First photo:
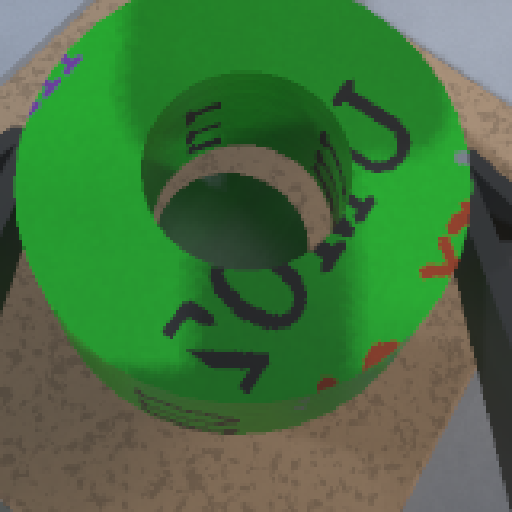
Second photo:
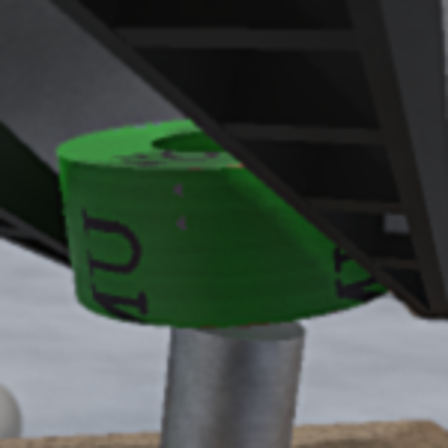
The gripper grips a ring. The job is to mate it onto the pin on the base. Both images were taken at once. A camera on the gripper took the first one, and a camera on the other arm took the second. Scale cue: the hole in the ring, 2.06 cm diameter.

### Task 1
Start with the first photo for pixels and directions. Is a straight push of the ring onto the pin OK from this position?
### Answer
Not yet. Tilt the ring's rear end 6 degrees to the right and 10 degrees further from the camera, pivoting on its leading end. Move the ring 1 mm further from the camera. Then guide it straight on.
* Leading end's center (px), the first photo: [242, 229]
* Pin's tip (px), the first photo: [233, 242]
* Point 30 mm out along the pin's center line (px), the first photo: [289, 114]
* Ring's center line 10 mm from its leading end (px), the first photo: [245, 199]
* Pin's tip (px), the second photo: [239, 322]
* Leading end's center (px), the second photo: [241, 283]
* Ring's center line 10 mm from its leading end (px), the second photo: [235, 211]
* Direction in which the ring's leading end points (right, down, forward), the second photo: [0.02, 0.93, 0.36]
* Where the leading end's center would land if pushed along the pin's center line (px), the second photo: [236, 323]
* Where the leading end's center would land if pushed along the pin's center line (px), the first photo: [233, 249]
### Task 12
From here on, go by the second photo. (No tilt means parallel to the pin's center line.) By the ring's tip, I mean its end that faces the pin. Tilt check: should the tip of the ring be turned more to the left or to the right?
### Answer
left
